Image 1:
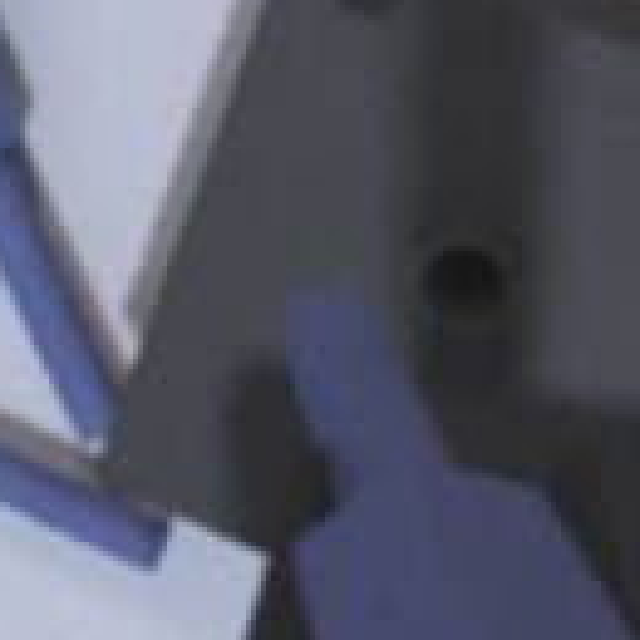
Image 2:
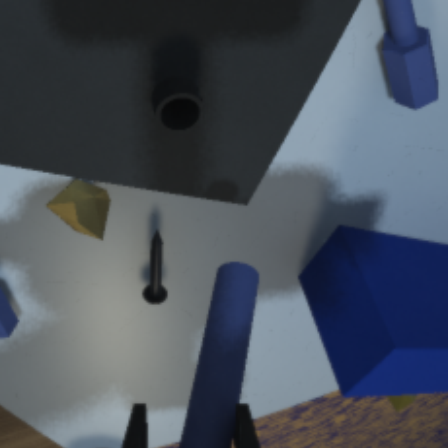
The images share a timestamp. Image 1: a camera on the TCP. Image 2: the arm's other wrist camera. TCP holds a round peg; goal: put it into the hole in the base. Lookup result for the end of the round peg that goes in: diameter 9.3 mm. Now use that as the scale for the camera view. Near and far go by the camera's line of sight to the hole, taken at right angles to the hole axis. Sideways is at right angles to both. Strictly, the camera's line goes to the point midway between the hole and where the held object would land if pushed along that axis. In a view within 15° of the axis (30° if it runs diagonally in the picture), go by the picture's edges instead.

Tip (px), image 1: (333, 333)
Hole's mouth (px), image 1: (465, 286)
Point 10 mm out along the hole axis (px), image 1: (451, 316)
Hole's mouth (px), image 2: (180, 114)
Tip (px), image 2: (238, 274)
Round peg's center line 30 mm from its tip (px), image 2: (214, 400)
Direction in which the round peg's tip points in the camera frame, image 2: [0.19, -0.65, 0.74]
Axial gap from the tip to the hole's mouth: 44.5 mm
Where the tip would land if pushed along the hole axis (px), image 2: (200, 146)
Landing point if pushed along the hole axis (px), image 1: (422, 195)

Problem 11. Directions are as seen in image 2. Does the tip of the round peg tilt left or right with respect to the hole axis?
Right

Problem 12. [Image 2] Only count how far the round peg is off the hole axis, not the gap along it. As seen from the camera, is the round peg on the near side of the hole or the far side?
far

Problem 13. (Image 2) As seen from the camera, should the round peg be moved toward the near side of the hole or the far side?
near

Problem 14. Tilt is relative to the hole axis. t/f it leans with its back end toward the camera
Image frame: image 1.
true

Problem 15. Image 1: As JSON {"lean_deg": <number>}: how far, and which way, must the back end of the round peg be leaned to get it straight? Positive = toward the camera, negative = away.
{"lean_deg": -12}
